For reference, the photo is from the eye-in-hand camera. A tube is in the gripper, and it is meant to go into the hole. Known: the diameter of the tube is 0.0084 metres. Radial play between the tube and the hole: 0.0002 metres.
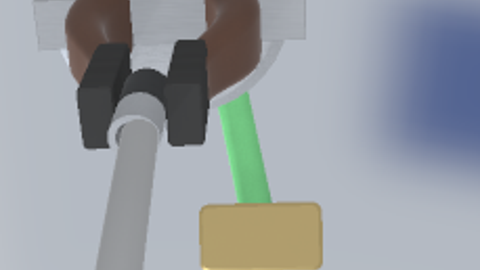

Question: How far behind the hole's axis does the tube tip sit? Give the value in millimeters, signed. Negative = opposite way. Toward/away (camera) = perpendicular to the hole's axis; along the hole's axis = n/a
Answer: -5.3
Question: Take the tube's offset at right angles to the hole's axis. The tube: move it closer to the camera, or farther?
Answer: Farther
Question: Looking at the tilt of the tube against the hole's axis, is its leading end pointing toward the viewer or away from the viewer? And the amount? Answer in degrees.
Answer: 0 degrees
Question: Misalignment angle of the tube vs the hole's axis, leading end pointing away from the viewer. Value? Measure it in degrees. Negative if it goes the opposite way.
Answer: 0
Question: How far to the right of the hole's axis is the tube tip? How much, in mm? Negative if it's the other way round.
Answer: 1.0
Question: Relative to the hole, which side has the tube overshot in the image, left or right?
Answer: Right
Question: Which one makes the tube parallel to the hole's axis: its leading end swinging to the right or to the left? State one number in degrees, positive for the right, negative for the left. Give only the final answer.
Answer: 3
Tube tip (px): (139, 135)
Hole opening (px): (134, 138)
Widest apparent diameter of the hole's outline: 38 px
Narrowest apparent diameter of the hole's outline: 33 px
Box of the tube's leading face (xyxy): [120, 119, 158, 152]
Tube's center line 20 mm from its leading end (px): (132, 182)
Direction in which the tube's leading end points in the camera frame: [-0.05, -0.57, 0.82]
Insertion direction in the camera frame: [0.00, -0.55, 0.83]
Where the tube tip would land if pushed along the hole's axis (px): (143, 120)
